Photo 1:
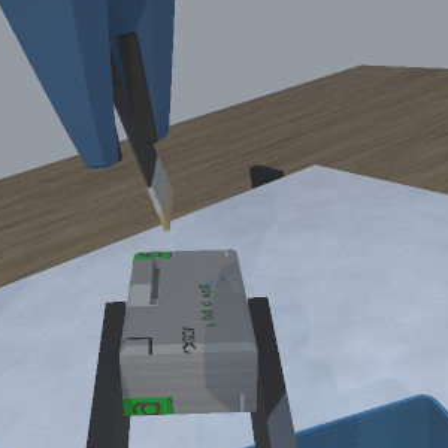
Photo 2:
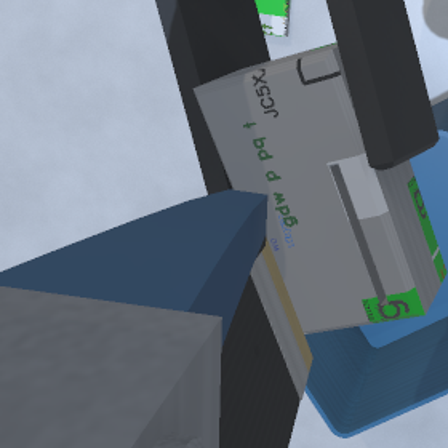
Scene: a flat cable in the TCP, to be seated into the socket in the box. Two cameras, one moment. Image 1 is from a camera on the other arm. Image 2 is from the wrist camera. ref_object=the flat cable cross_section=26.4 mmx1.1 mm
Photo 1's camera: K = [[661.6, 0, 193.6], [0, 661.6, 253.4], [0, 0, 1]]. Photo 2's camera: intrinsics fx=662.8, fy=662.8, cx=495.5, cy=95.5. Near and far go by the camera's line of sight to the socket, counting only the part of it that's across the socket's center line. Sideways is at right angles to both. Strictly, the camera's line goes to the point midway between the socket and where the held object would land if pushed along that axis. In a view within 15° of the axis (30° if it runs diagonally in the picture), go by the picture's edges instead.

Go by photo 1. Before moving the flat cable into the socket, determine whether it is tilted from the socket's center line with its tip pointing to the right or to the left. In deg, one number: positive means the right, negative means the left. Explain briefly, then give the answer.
Tip at (169, 210)
30 mm back along its center line: (118, 83)
If it were straight, that would be at (163, 74)
The difference has a component of 45.8 px to the left
At about 4.79 px/mm, that's 45.8 / 4.79 = 9.6 mm
Its tail end leans asin(9.6 / 30) = 19° that way, so its tip points to the right
Answer: 19

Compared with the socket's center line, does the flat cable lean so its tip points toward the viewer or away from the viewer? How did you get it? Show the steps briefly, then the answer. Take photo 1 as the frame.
If it were straight, the flat cable would be seen about 70° from end-on
It's seen about 73° from end-on
Its tail end leans 73 - 70 = 3° away from the viewer, so its tip points toward the viewer
Answer: toward

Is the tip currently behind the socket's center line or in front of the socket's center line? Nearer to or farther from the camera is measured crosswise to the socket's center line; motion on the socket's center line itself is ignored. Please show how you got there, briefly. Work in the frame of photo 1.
Photo 1: tip at (169, 210), socket at (155, 278)
Photo 2: tip at (279, 282), socket at (359, 237)
Let g be the gap along the axis, d the offset away from photo 1's camera, and s the offset to the right in photo 1
s ≈ 3.9 mm
In photo 1 it looks 15.1 mm out along the axis: 0.9 g + 0.43 d - 0.01 s = 15.1
In photo 2 it looks -4.7 mm across the axis (right is positive): 0.84 d - 0.53 s = -4.7
Solving: g = 18.3 mm, d = -3.1 mm
Answer: in front

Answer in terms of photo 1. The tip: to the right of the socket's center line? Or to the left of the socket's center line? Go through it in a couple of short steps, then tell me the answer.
Tip at (169, 210), socket at (155, 278)
Gap along the axis ≈ 18.2 mm
Pushed straight in, it lands at (172, 282)
Its miss has a component of 16.5 px to the right
Scale that way ≈ 4.18 px/mm
Offset = 16.5 / 4.18 = 3.9 mm
Answer: right

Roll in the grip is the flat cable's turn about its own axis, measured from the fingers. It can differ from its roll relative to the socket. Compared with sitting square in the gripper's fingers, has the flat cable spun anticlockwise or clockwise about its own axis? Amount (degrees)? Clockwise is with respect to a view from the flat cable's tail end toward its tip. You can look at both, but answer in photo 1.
23° anticlockwise

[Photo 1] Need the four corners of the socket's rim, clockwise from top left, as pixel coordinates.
(153, 255), (160, 255), (157, 304), (150, 304)

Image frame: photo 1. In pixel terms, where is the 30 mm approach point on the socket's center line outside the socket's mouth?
(149, 156)

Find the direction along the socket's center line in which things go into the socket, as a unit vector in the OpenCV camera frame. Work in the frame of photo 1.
[0.02, 0.92, 0.40]

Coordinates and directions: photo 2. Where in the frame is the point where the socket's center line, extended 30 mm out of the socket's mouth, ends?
(268, 345)

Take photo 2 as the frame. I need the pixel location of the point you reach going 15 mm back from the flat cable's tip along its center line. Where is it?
(256, 338)

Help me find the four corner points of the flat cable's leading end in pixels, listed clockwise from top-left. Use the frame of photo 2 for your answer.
(244, 202), (252, 199), (312, 357), (305, 359)

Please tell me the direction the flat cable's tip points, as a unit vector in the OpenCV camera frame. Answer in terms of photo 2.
[-0.12, -0.19, 0.97]

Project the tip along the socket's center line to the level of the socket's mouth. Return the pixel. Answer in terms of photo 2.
(332, 226)

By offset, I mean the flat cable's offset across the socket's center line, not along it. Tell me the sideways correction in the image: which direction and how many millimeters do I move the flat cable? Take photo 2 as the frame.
Right, 4.7 mm

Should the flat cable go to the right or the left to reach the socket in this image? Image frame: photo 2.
The right

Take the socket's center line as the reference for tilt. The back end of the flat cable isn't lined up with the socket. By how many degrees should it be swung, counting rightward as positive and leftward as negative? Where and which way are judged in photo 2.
-11°

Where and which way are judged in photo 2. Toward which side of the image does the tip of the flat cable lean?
Left
